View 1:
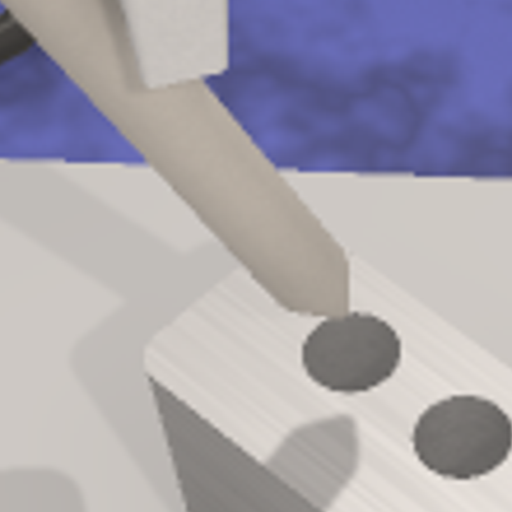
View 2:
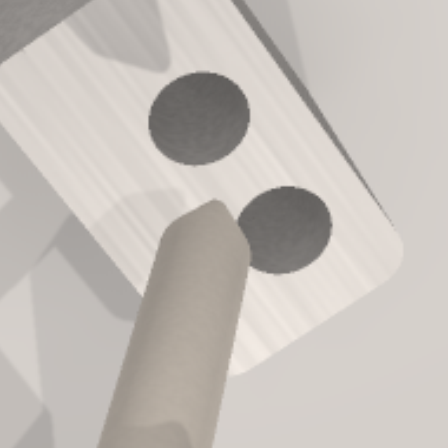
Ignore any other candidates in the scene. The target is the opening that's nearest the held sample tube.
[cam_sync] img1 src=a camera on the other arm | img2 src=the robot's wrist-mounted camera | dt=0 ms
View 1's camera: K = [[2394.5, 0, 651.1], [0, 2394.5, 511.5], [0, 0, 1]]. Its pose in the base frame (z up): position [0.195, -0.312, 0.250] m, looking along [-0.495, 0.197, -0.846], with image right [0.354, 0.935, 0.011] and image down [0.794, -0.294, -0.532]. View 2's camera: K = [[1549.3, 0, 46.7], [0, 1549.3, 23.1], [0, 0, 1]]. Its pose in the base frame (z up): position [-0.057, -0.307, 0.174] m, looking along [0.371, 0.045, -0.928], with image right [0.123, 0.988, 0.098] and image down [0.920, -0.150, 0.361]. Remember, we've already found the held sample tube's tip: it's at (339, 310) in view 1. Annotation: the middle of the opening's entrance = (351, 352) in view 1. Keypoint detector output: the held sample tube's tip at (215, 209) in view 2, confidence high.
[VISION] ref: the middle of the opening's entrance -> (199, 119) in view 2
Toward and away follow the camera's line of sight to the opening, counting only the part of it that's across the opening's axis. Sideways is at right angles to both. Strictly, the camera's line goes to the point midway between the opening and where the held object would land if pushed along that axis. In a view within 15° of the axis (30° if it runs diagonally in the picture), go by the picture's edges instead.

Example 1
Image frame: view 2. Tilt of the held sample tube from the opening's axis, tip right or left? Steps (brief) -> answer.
Tip at (215, 209)
30 mm back along its center line: (172, 378)
If it were straight, that would be at (281, 364)
The difference has a component of 105.6 px left
At about 10.91 px/mm, that's 105.6 / 10.91 = 9.7 mm
Its back end leans asin(9.7 / 30) = 19° that way, so its tip points right
Answer: right

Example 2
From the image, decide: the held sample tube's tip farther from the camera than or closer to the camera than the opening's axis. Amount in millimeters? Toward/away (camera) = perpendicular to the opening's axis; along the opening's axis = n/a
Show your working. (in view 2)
View 2: tip at (215, 209), opening at (199, 119)
View 1: tip at (339, 310), opening at (351, 352)
Let g be the gap along the axis, d the offset away from view 2's camera, and s the offset to the right in view 2
s ≈ -2.3 mm
In view 2 it looks 9.6 mm out along the axis: 0.46 g + 0.89 d + 0.01 s = 9.6
In view 1 it looks 5.0 mm out along the axis: 0.59 g - 0.73 d + 0.35 s = 5.0
Solving: g = 14.2 mm, d = 3.5 mm
Answer: farther, 3.5 mm

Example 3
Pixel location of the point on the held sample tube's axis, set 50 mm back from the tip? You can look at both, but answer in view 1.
(135, 75)

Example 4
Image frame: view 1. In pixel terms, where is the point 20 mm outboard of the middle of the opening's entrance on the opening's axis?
(335, 250)

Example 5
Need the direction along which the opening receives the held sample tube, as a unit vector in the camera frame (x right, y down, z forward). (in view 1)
[-0.01, 0.53, 0.85]

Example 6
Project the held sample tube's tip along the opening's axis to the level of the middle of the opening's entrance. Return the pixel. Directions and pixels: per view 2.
(192, 152)

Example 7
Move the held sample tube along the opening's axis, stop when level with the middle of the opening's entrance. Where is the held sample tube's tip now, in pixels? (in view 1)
(351, 380)
